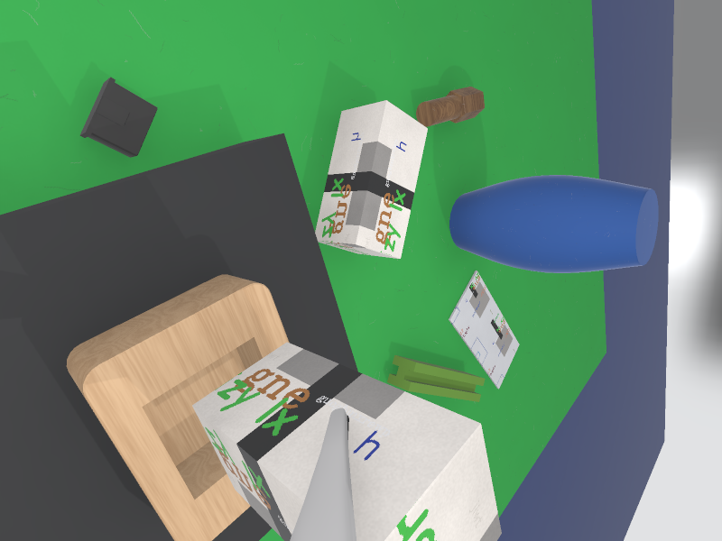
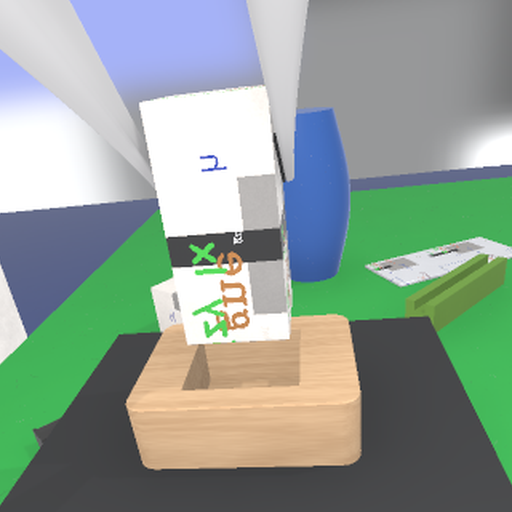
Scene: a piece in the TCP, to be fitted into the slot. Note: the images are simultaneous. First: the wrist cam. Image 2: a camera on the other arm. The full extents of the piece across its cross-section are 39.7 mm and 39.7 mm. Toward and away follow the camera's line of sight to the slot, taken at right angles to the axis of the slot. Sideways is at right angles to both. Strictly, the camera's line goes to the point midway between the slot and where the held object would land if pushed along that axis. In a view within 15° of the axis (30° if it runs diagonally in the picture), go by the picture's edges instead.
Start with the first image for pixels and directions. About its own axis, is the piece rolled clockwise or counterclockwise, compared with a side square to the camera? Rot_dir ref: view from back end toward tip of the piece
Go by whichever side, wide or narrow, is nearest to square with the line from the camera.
clockwise
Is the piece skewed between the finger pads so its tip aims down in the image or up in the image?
up
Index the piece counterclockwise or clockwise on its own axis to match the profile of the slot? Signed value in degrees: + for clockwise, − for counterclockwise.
0.0
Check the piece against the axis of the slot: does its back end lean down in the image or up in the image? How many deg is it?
0.0 deg
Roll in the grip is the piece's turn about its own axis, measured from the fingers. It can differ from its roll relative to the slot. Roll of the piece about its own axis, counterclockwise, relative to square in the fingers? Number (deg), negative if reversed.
0.0
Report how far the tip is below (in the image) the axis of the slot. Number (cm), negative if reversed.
-0.8
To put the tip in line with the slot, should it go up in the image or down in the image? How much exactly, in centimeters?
0.8 cm down
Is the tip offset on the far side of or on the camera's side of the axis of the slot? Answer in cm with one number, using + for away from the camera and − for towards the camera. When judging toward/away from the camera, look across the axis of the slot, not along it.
0.3
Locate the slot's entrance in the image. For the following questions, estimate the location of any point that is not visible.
[225, 416]
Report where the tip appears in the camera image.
[261, 413]
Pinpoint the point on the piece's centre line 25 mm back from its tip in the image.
[299, 440]
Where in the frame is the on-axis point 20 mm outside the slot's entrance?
[250, 436]
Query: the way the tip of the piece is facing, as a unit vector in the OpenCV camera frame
[-0.68, -0.11, 0.72]
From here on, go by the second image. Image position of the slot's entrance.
[245, 357]
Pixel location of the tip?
[243, 319]
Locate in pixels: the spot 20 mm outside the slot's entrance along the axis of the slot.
[239, 313]
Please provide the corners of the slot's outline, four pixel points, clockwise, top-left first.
[202, 334], [300, 329], [299, 385], [181, 390]
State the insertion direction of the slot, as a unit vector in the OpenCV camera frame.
[0.11, 0.87, 0.47]
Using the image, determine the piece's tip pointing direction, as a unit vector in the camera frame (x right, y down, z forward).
[0.11, 0.87, 0.47]
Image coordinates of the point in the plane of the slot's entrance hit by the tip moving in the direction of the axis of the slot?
[247, 347]
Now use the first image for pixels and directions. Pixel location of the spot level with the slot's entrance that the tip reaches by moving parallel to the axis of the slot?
[244, 401]
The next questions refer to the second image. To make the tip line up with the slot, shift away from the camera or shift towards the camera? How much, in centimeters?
0.9 cm towards
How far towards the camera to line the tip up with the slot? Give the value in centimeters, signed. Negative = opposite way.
0.9
